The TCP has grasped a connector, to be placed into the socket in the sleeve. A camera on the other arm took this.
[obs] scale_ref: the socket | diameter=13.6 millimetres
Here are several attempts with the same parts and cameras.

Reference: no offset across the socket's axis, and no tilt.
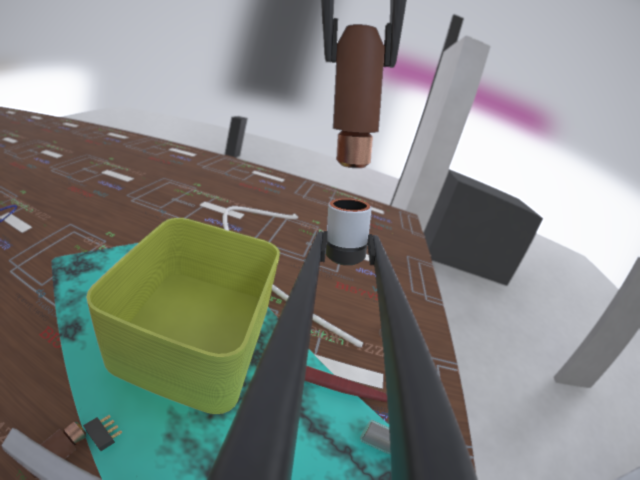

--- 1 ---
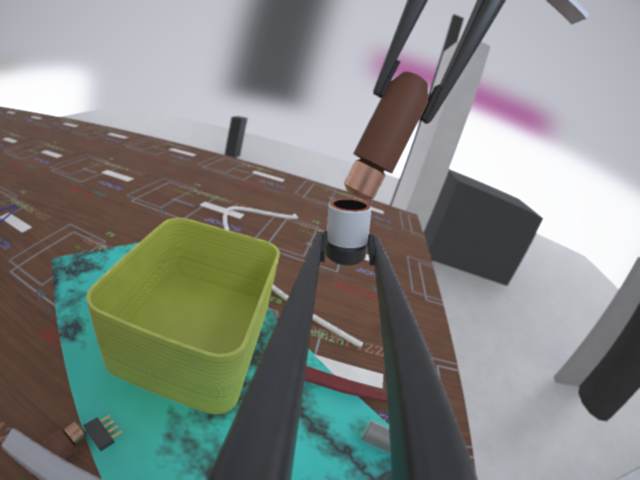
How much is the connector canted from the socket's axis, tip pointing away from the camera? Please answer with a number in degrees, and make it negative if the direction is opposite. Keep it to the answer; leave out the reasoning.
-14

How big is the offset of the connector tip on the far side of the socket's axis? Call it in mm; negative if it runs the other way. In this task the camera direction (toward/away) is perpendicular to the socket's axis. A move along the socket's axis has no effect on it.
-0.7

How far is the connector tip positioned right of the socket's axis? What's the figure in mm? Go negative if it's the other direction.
+2.3
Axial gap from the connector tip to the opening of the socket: 4.4 mm

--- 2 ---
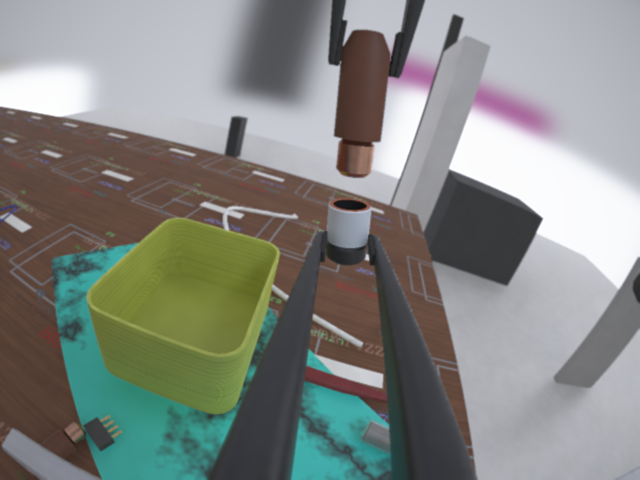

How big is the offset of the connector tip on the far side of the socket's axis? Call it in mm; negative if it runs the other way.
-3.6

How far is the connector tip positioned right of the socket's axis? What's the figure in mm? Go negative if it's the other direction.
+0.3
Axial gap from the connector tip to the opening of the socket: 13.1 mm

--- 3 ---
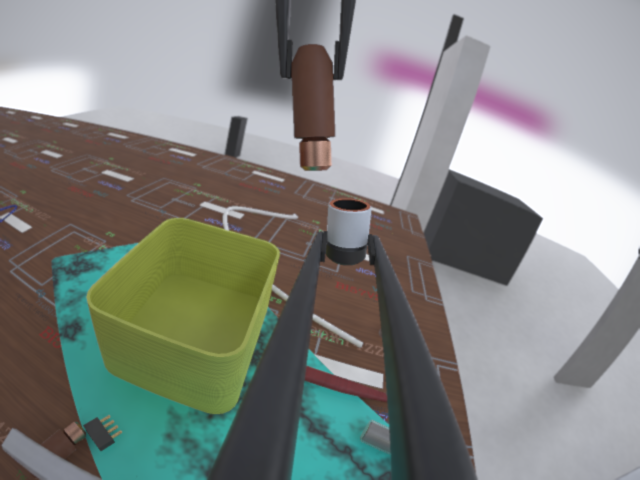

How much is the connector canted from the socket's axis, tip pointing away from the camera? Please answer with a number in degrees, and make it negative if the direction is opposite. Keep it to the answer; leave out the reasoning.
-10

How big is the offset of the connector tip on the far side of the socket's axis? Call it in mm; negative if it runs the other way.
+10.0

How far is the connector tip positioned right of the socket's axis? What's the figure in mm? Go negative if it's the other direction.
-14.8
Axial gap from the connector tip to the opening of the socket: 10.9 mm

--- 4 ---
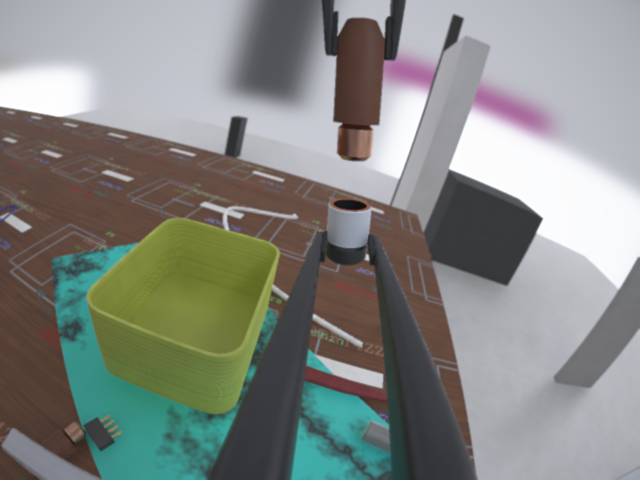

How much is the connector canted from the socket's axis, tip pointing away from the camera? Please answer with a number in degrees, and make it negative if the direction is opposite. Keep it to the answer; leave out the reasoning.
0

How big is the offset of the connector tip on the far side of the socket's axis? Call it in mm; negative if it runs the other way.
0.0

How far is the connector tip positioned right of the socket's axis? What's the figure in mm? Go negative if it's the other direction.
0.0
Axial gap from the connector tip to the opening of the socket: 18.5 mm

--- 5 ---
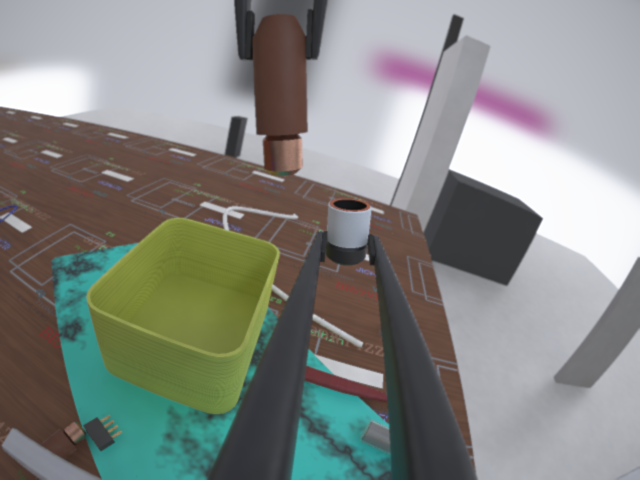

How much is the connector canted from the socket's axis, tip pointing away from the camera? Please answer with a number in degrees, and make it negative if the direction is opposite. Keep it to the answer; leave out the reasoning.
0

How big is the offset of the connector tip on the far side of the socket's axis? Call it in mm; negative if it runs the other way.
-13.2

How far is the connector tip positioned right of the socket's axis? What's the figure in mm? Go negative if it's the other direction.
-25.1
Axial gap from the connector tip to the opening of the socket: 15.0 mm

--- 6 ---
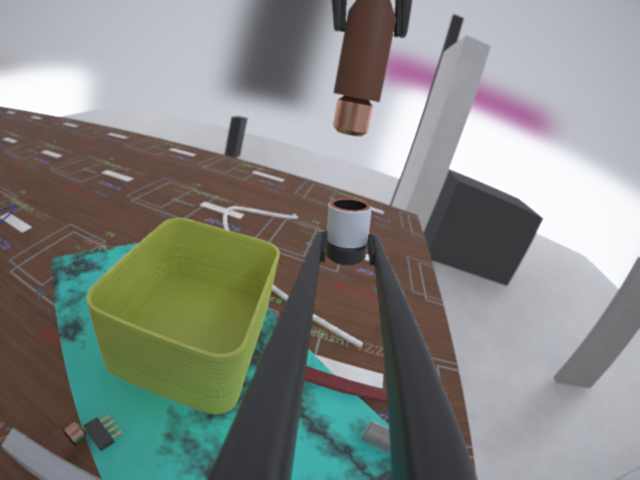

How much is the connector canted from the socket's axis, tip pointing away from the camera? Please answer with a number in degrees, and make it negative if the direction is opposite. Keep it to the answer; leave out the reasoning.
+1

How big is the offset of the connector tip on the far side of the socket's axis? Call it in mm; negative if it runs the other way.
-0.4

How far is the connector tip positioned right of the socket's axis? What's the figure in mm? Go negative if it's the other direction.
-2.2
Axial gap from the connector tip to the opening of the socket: 28.3 mm

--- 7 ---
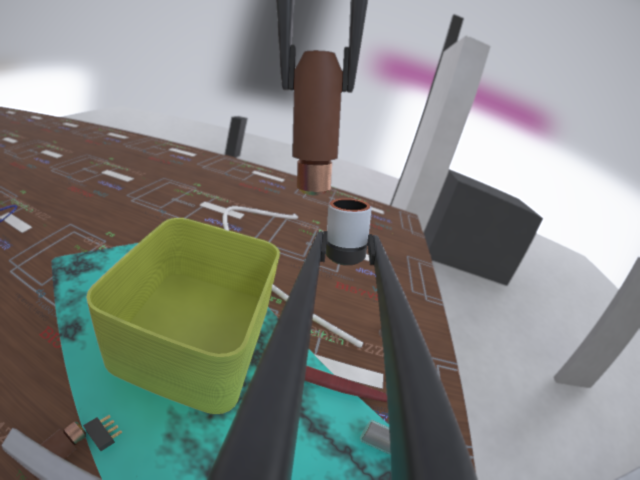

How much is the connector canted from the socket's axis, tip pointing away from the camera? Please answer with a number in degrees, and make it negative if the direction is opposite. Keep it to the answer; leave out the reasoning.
0

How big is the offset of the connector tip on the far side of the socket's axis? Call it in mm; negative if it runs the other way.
-1.5

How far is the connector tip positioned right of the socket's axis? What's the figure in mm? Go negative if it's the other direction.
-14.7
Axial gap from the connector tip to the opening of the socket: 4.9 mm
